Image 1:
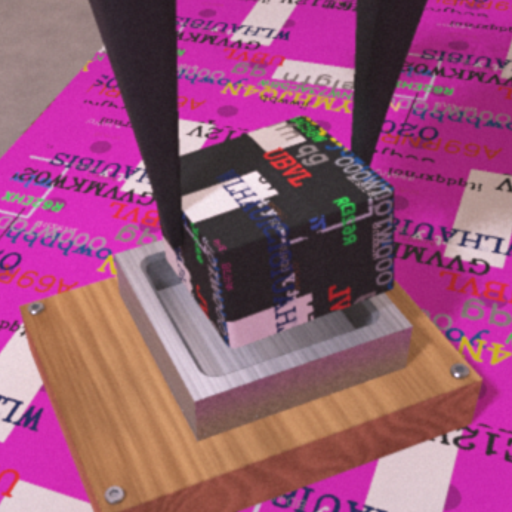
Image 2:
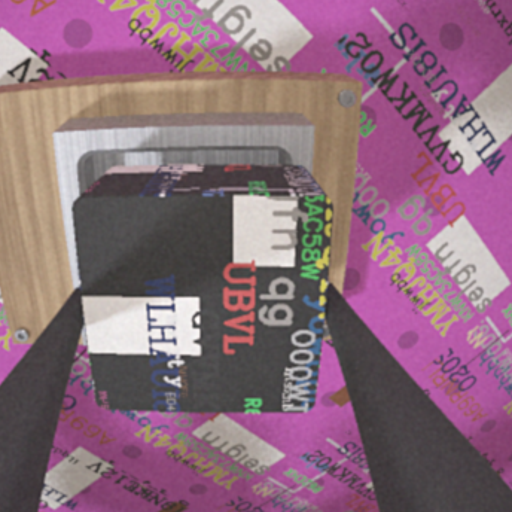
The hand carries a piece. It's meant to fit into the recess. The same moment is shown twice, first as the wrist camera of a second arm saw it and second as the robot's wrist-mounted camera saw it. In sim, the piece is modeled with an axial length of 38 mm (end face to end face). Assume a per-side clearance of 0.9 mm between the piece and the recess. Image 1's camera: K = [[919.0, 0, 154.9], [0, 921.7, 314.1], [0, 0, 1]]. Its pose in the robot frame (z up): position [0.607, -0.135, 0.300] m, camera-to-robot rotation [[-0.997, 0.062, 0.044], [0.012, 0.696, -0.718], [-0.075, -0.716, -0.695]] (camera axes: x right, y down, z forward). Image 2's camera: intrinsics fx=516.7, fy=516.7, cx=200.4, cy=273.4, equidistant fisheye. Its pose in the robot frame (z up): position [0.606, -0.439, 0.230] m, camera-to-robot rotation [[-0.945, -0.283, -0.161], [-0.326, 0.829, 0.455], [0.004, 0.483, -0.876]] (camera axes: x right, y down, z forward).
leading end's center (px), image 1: [274, 271]
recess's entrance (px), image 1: [254, 288]
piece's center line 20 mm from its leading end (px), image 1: [269, 223]
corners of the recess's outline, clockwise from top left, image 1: [141, 261], [293, 214], [378, 318], [208, 375]
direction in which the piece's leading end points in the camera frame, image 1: [0.16, 0.77, 0.62]
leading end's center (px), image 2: [208, 260]
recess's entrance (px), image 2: [186, 246]
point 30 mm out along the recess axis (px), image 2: [184, 295]
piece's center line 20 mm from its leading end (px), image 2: [205, 286]
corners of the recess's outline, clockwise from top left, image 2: [81, 156], [287, 151], [277, 324], [102, 327]
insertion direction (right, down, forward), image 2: [0.00, -0.48, 0.88]
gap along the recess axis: 6.5 mm
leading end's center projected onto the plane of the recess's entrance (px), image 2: [207, 250]
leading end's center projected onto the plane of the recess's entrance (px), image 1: [274, 285]

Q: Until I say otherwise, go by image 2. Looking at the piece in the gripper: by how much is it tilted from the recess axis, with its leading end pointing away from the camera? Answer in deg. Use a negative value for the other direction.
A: 6

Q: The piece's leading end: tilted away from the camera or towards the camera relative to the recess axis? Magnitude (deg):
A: 6 degrees away

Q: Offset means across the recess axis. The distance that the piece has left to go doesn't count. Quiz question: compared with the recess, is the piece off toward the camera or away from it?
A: Away from it

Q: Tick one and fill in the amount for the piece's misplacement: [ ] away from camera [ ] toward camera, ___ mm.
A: Away from camera, 1.5 mm

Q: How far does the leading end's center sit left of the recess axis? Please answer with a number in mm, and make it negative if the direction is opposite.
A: -6.8

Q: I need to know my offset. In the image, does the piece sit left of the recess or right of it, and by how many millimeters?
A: Right of it, 6.8 mm
